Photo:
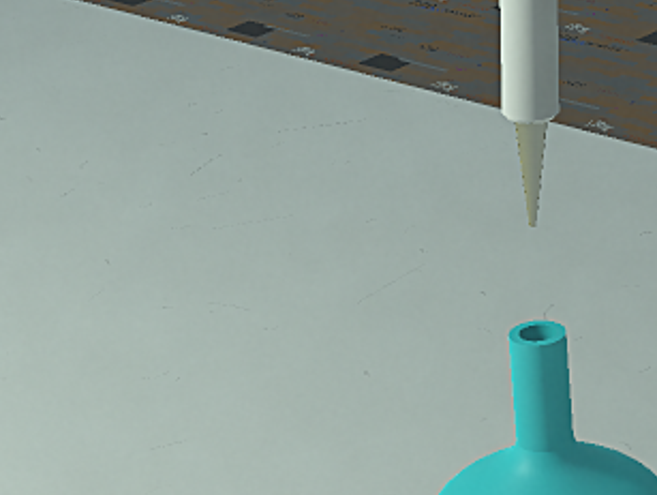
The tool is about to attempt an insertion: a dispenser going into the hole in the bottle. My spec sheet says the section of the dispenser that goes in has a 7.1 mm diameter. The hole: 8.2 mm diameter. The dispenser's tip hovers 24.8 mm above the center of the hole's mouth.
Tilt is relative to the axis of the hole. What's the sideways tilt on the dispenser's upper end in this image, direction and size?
Right, 3°

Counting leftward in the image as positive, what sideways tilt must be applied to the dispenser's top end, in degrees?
3°

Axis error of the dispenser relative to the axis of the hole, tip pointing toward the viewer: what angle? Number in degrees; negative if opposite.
3

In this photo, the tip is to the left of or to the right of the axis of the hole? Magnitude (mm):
right, 0.7 mm

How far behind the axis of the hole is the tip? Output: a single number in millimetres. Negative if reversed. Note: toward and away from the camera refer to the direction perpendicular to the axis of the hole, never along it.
0.6

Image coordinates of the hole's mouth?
(537, 332)

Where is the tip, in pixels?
(532, 225)

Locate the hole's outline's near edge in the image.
(537, 341)

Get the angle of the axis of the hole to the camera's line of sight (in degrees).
65 degrees

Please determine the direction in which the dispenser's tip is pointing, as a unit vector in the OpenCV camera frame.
[0.02, 0.97, 0.26]

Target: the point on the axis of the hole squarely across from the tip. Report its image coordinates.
(529, 227)
